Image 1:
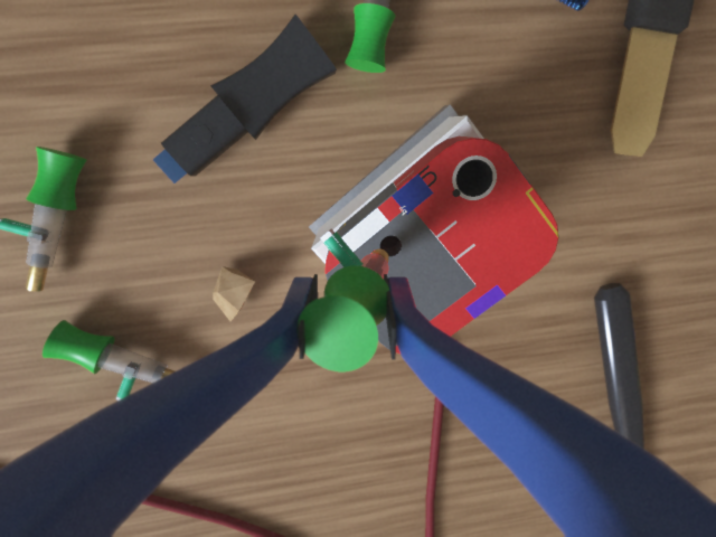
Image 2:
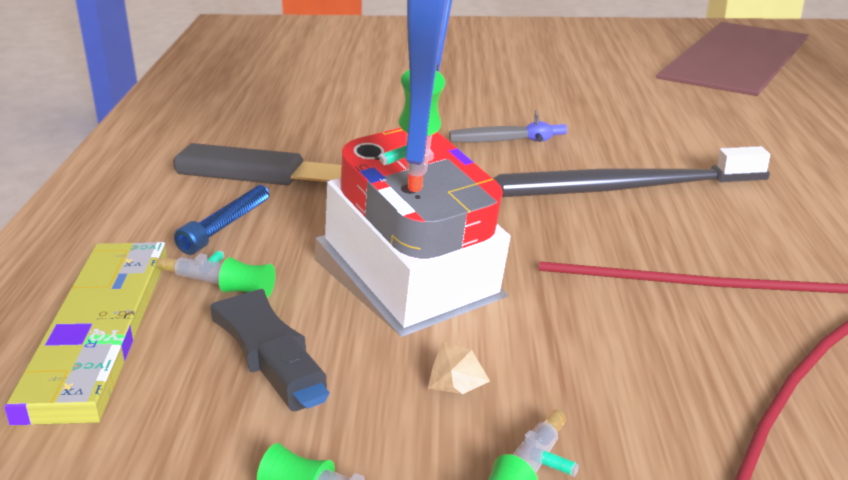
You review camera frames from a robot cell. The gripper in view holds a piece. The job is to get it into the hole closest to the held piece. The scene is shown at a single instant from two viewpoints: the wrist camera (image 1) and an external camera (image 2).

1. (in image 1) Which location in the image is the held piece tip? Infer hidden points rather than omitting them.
(379, 257)
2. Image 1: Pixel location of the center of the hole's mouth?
(390, 246)
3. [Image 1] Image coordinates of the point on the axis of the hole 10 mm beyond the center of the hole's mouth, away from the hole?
(393, 256)
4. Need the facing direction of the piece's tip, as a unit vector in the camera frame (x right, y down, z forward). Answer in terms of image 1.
[0.20, -0.30, 0.93]
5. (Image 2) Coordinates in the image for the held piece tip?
(415, 187)
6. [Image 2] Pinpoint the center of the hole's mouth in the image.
(408, 188)
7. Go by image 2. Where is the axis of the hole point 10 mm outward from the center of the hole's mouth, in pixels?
(411, 165)
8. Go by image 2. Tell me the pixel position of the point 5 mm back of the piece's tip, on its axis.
(415, 176)
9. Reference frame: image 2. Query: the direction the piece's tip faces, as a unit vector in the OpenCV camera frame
[-0.07, 0.67, 0.74]
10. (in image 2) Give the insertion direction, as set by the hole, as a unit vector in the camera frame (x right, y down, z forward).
[-0.10, 0.79, 0.60]
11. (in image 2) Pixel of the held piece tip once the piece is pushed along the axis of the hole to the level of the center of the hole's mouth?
(414, 194)
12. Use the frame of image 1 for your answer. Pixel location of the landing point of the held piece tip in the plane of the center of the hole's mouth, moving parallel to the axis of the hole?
(379, 254)
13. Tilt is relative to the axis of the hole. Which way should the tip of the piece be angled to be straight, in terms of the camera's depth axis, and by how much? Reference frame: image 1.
Toward the camera, 3°
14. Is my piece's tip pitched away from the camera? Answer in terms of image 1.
Yes.
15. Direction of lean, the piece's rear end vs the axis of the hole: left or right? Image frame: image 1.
left
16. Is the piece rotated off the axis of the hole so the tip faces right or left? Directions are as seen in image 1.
right
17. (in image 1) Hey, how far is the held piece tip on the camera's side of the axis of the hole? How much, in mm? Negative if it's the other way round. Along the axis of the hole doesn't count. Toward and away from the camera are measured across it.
-2
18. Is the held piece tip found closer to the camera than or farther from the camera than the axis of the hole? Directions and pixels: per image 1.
farther
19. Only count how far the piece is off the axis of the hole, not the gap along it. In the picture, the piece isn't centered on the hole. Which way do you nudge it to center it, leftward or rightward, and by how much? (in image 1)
Rightward, 4 mm
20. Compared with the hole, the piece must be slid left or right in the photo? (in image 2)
Left
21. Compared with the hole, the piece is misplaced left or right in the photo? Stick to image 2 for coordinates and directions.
Right
